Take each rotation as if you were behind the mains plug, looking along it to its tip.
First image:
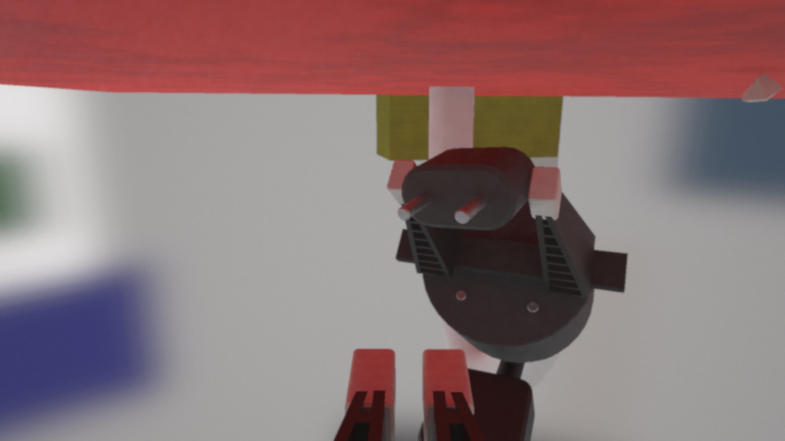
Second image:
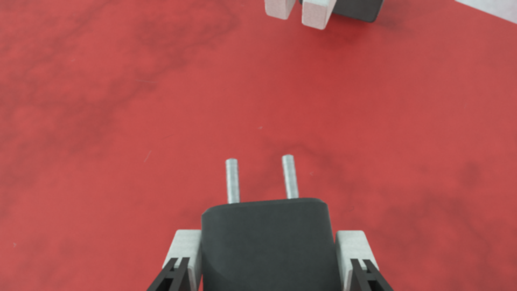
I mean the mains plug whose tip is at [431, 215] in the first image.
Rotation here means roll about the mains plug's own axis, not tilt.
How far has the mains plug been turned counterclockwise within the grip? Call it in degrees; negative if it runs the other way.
-5
